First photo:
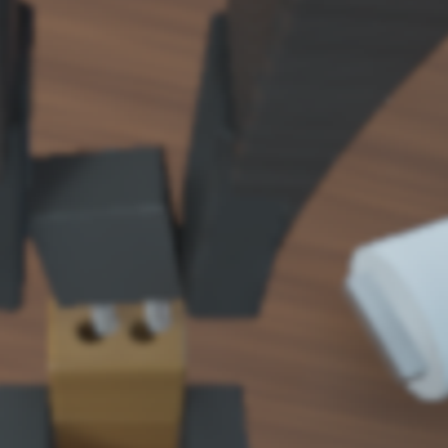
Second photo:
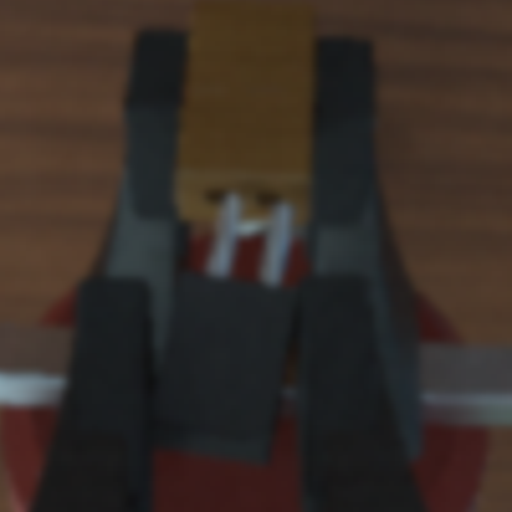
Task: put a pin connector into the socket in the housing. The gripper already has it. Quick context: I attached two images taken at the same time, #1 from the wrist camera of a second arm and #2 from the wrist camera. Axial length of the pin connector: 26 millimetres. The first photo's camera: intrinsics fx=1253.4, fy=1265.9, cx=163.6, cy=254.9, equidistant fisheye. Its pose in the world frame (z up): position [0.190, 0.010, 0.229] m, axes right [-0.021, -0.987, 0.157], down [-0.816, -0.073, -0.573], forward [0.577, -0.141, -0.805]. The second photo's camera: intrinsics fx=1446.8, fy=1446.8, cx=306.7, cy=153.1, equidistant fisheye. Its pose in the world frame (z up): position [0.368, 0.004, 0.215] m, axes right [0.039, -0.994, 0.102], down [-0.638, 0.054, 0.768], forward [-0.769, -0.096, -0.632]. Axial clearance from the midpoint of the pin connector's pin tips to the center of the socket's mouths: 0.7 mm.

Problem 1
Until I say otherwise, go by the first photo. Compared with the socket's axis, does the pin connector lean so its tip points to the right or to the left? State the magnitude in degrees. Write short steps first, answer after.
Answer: Tip at (133, 323)
20 mm back along its center line: (104, 218)
If it were straight, that would be at (136, 198)
The difference has a component of 31.8 px to the left
At about 12.1 px/mm, that's 31.8 / 12.1 = 2.6 mm
Its tail end leans asin(2.6 / 20) = 7° that way, so its tip points to the right
=> 7 degrees right
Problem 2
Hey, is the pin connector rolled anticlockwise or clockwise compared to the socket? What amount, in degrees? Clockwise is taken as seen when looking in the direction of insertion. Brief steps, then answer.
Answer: Across its tip, its midline runs from (98, 326) to (169, 321)
Matched to the socket, that would run from (98, 326) to (169, 321)
So it's rolled about 0°
=> 0 degrees
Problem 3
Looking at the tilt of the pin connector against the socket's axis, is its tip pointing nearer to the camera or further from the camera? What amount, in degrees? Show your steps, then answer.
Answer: If it were straight, the pin connector would be seen about 31° from end-on
It's seen about 26° from end-on
Its tail end leans 31 - 26 = 5° nearer to the camera, so its tip points further from the camera
=> 5 degrees further
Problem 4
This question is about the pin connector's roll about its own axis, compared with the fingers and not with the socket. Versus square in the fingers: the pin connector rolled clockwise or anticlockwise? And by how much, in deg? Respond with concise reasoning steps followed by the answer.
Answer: Across its tip, its midline runs from (98, 326) to (169, 321)
Square in the fingers, that would run from (98, 325) to (169, 321)
So it's rolled about 1° anticlockwise
=> 1 degree anticlockwise
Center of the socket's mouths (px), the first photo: (117, 330)
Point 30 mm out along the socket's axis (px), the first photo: (117, 128)
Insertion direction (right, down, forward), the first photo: [-0.03, 0.56, 0.83]
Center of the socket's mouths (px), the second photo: (243, 200)
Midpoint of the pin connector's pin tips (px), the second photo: (259, 204)
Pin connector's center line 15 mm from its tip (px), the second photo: (230, 339)
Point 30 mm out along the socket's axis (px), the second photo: (226, 473)
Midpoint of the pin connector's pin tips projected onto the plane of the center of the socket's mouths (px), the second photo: (259, 199)
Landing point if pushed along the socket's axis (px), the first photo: (133, 327)
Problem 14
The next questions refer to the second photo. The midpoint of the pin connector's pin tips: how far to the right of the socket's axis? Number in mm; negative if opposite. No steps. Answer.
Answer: 1.6
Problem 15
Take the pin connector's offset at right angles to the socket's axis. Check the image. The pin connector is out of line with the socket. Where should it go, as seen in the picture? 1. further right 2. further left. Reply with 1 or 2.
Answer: 2
